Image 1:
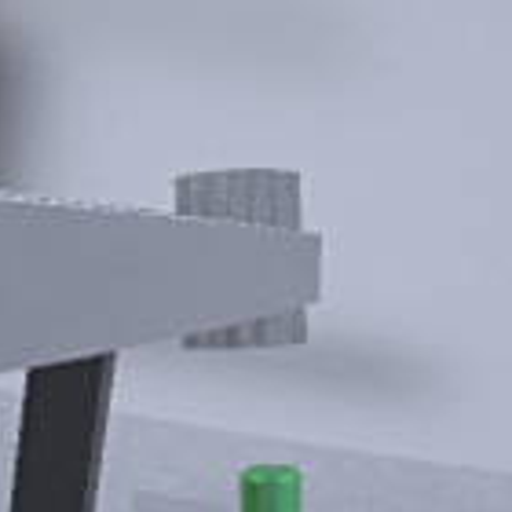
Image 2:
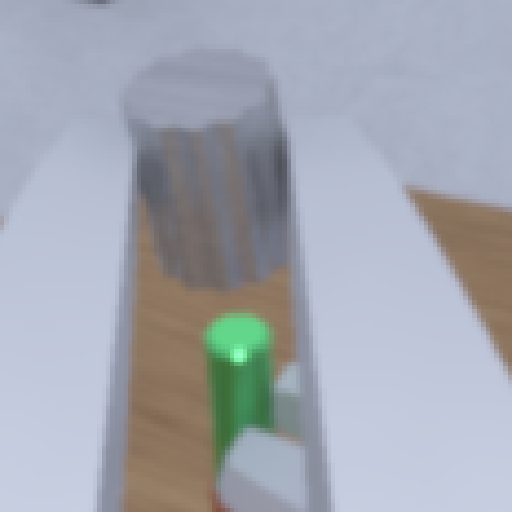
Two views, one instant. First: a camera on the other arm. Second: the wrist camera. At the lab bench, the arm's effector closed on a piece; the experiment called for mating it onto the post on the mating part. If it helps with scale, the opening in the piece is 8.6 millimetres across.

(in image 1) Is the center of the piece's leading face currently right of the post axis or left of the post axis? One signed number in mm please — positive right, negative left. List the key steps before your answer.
Leading end at (244, 345), post at (270, 469)
Gap along the axis ≈ 17.3 mm
Pushed straight on, it lands at (245, 471)
Its miss has a component of 25.7 px left
Scale that way ≈ 7.44 px/mm
Offset = 25.7 / 7.44 = 3.5 mm
=> -3.5

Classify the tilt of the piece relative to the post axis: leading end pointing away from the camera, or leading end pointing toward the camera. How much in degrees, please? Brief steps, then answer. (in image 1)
If it were straight, the piece would be seen about 82° from end-on
It's seen about 87° from end-on
Its tail end leans 87 - 82 = 5° away from the camera, so its leading end points toward the camera
=> Toward, 5°

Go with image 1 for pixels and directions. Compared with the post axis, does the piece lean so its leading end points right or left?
Right
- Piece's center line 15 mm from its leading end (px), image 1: (239, 231)
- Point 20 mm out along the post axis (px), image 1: (270, 323)
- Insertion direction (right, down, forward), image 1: [0.00, 1.00, 0.03]
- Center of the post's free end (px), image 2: (237, 332)
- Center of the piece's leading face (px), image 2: (227, 246)
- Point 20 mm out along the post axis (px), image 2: (230, 208)
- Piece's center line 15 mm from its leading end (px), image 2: (207, 142)
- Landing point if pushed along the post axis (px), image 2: (233, 352)
